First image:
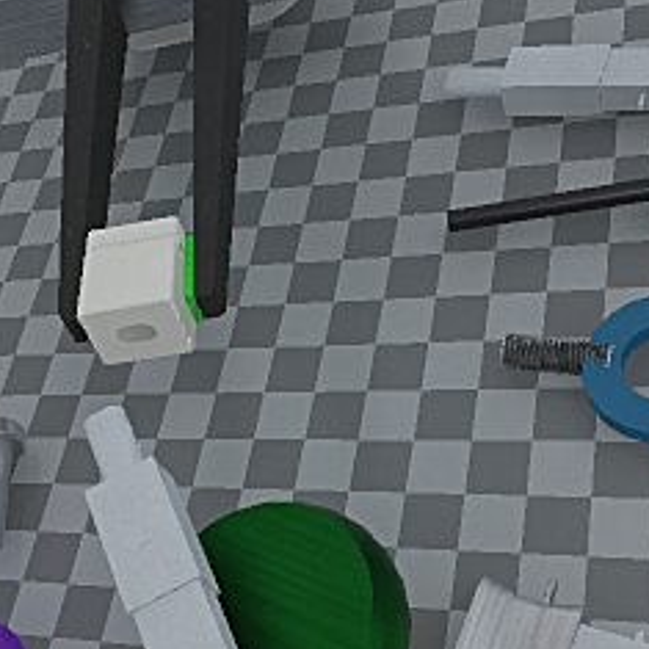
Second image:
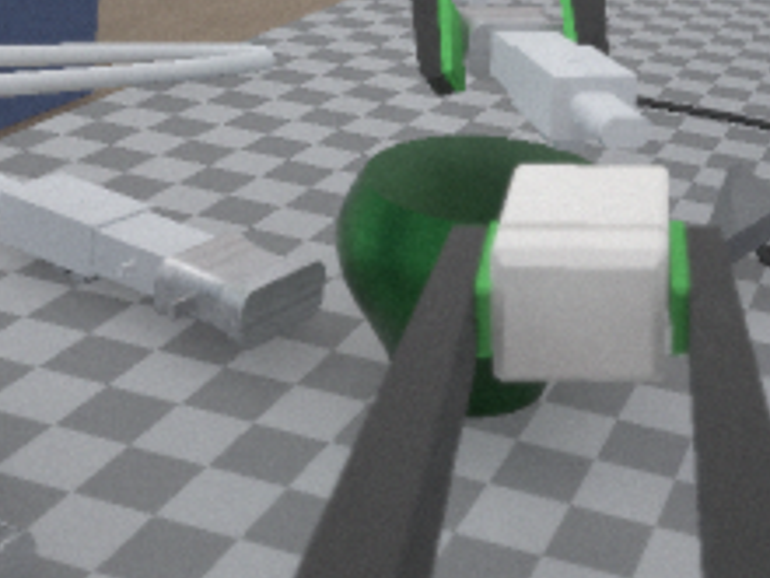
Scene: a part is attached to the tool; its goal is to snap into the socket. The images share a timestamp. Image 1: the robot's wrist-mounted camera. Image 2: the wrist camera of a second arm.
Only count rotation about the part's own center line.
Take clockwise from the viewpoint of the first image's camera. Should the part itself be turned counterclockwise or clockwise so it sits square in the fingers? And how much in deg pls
18.4° clockwise

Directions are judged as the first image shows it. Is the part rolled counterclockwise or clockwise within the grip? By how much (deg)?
18.4° counterclockwise

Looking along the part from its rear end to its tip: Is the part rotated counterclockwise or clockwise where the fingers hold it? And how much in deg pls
18.4° counterclockwise
